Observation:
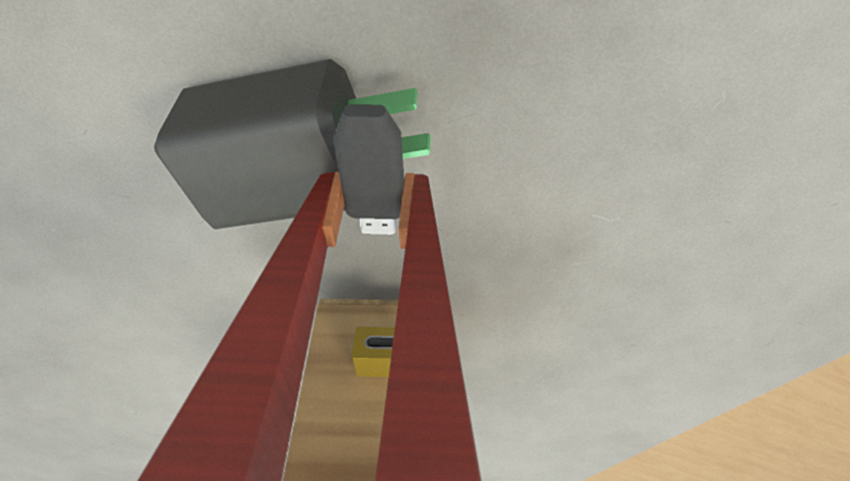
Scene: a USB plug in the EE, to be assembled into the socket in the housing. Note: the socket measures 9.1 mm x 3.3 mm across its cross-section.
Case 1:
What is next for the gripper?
Shift the USB plug 0.0029 m left and 0.0017 m to the near side. Then guide it straight in.

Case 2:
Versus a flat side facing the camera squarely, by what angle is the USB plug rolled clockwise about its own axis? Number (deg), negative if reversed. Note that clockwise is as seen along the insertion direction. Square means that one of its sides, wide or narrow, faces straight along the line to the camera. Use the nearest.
11.3

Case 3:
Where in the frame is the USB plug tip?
(378, 230)

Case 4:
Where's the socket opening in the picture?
(382, 342)

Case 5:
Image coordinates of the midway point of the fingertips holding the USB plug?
(376, 181)

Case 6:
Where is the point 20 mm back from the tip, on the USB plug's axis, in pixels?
(370, 164)

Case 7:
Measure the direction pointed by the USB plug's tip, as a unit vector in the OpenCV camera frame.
[0.02, 0.68, 0.74]

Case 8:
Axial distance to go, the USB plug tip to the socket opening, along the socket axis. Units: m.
0.0436 m

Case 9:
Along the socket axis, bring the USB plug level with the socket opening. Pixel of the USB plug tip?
(391, 335)

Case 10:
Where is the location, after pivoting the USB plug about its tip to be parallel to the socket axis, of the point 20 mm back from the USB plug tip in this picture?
(370, 164)

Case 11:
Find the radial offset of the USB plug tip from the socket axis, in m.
0.0034
